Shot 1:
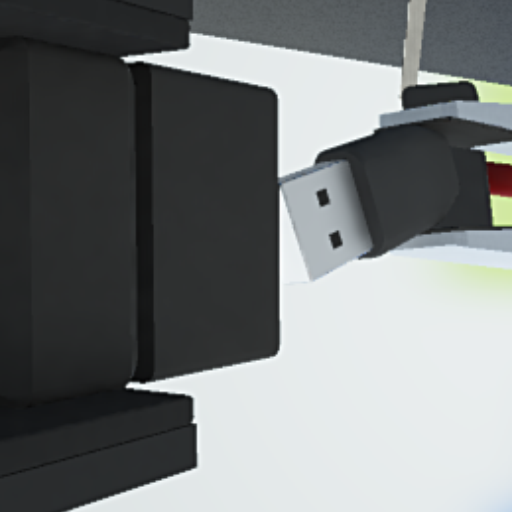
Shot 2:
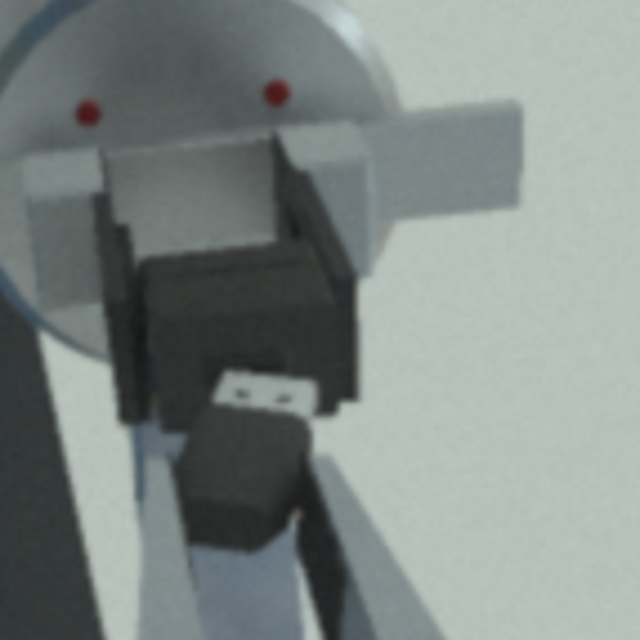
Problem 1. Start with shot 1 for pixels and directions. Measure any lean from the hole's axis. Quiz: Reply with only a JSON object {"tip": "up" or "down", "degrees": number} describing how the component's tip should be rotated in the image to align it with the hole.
{"tip": "up", "degrees": 18}
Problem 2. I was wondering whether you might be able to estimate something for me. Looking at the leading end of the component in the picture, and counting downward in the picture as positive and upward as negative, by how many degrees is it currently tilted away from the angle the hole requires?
+18°
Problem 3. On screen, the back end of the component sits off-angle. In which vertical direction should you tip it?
Down
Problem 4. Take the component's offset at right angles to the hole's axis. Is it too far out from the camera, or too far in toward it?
Too far out from the camera, 3.0 mm.
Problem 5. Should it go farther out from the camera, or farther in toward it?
Farther in toward the camera, 3.0 mm.
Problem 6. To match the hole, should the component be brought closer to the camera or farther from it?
Closer
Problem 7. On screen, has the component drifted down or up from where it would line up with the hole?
Down
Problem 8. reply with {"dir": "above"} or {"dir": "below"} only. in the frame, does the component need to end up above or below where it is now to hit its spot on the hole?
{"dir": "above"}
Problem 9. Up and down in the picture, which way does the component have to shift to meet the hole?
Up
